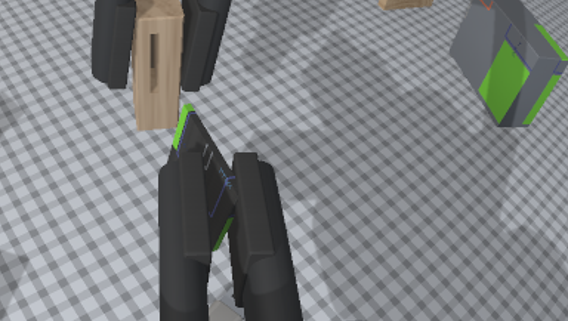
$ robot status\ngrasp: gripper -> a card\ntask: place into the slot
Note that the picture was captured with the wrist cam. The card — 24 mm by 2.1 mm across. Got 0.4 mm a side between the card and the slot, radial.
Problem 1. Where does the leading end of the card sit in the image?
(177, 135)
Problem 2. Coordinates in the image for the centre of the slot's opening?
(154, 64)
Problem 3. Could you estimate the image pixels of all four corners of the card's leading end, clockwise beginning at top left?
(183, 103), (190, 103), (172, 163), (166, 164)
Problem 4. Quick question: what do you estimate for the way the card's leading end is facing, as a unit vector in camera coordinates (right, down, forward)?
[-0.36, -0.74, 0.56]
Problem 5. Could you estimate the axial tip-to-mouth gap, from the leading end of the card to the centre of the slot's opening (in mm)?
29.2 mm
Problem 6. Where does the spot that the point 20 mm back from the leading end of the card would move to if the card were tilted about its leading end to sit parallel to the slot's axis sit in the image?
(188, 192)
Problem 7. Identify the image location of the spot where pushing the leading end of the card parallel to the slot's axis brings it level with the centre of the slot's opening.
(163, 67)
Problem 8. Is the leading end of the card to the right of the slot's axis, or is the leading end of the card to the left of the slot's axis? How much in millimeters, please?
Right, 2.6 mm
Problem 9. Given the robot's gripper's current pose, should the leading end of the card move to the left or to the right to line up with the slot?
Left
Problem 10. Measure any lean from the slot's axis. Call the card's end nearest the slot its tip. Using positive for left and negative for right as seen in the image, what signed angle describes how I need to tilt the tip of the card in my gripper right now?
-14°
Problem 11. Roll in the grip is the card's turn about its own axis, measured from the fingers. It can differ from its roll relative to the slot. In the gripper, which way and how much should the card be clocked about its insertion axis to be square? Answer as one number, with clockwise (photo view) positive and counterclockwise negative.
-11°
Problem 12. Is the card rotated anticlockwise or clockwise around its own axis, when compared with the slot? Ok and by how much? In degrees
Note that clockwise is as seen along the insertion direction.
Clockwise, 11°
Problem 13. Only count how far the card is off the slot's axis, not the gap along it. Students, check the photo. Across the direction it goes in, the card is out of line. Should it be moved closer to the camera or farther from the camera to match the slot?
Closer
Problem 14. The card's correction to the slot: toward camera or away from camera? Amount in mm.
Toward camera, 1.9 mm.
